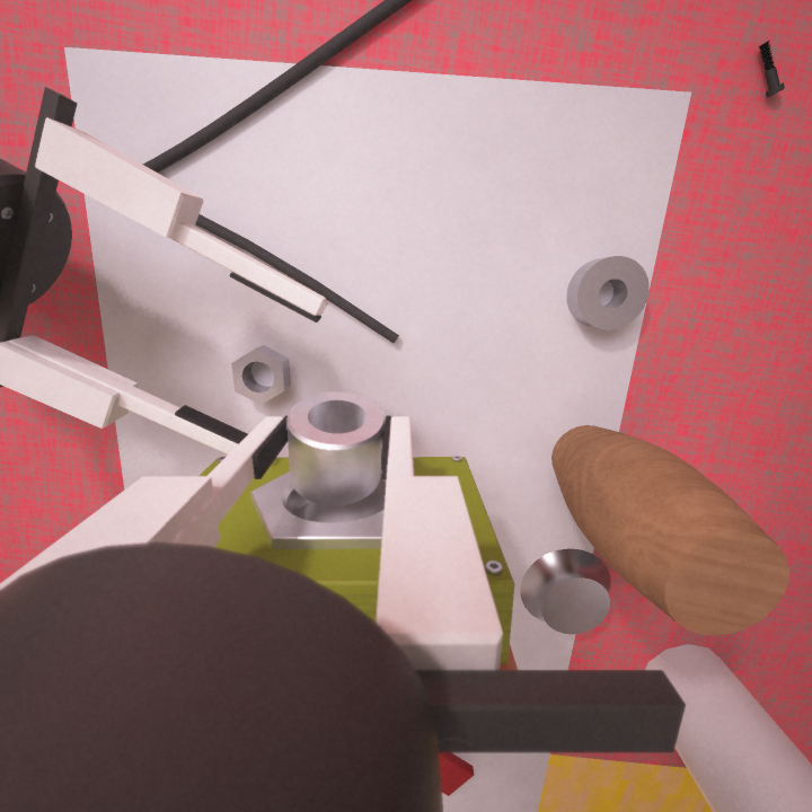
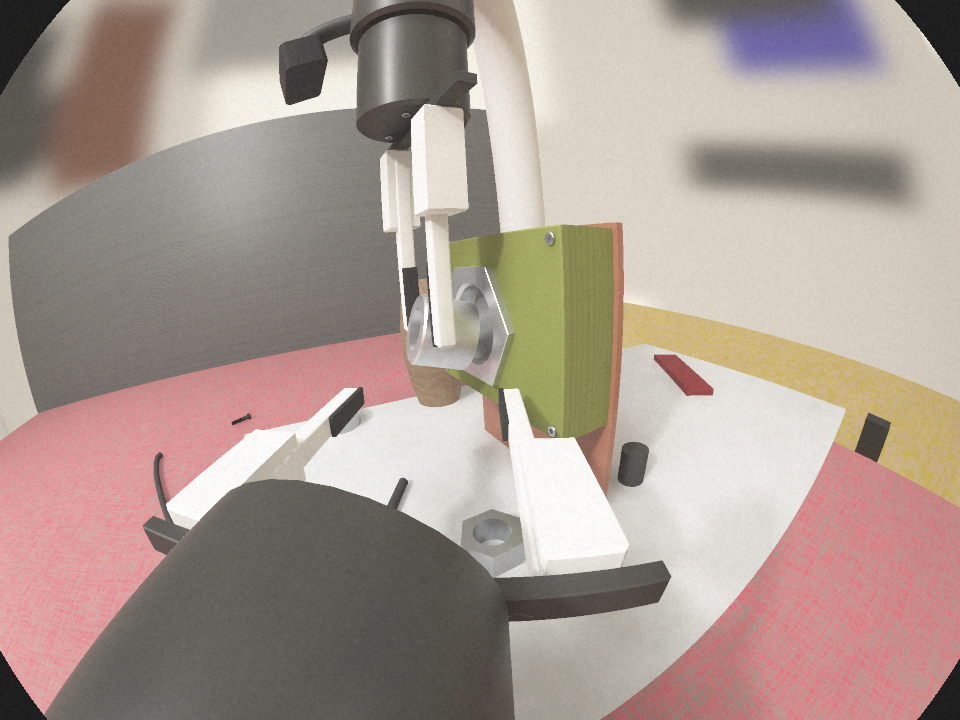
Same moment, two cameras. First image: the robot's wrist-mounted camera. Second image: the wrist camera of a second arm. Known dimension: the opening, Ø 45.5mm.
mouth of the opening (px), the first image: (340, 491)
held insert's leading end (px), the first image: (336, 471)
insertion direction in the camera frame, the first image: [0.00, 0.96, 0.27]
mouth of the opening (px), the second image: (471, 324)
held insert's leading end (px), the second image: (465, 336)
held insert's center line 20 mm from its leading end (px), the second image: (432, 331)
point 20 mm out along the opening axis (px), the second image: (440, 329)
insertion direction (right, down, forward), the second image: [0.87, -0.21, 0.44]
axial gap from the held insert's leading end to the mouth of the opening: 6 mm
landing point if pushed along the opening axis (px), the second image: (474, 334)
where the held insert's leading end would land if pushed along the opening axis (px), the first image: (336, 484)
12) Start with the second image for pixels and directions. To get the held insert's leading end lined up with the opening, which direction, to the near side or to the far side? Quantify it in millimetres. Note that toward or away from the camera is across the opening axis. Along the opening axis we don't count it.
1 mm to the far side
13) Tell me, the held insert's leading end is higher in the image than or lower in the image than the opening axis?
lower
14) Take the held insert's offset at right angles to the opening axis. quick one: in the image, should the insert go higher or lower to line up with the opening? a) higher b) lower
a
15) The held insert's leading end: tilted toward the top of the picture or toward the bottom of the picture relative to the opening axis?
down
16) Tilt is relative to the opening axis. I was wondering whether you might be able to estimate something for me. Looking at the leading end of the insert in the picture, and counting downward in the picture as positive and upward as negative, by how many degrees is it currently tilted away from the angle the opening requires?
+18°
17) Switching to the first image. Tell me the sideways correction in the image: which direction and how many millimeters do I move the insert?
Right, 2 mm
